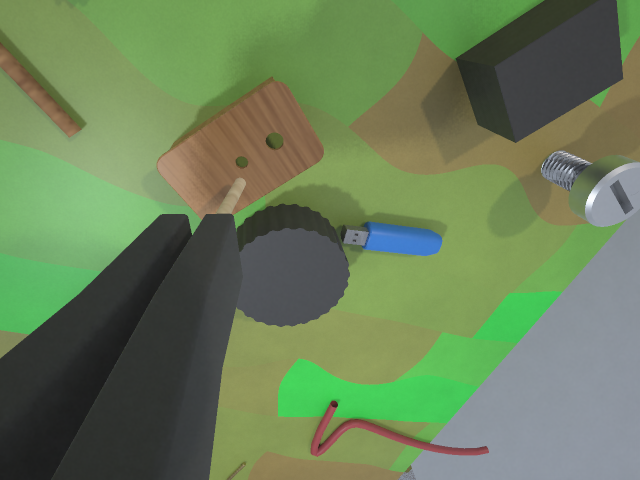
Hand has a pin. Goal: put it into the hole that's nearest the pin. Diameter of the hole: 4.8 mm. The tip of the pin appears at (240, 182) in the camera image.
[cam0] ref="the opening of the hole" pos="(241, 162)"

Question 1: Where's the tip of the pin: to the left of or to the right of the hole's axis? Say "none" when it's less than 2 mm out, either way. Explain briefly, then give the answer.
Tip at (240, 182), hole at (241, 162)
Gap along the axis ≈ 9.7 mm
Pushed straight in, it lands at (240, 173)
Its miss has a component of 0.3 px left
Scale that way ≈ 2.71 px/mm
Offset = 0.3 / 2.71 = 0.1 mm
Answer: none
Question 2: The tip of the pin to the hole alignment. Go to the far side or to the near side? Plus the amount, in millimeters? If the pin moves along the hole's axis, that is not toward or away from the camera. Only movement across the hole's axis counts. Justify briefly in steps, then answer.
Tip at (240, 182), hole at (241, 162)
Gap along the axis ≈ 9.7 mm
Pushed straight in, it lands at (240, 173)
Its miss has a component of 10.6 px to the far side
Scale that way ≈ 2.52 px/mm
Offset = 10.6 / 2.52 = 4.2 mm
Answer: Near side, 4.2 mm
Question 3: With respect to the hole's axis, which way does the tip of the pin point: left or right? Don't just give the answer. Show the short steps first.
Tip at (240, 182)
20 mm back along its center line: (227, 206)
If it were straight, that would be at (239, 207)
The difference has a component of 11.9 px left
At about 3.29 px/mm, that's 11.9 / 3.29 = 3.6 mm
Its rear end leans asin(3.6 / 20) = 10° that way, so its tip points right
Answer: Right
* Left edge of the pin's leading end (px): (234, 182)
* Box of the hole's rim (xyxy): [235, 156, 248, 168]
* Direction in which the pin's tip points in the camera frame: [0.02, -0.50, 0.86]
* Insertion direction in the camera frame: [-0.16, -0.52, 0.84]
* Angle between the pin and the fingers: 0 degrees
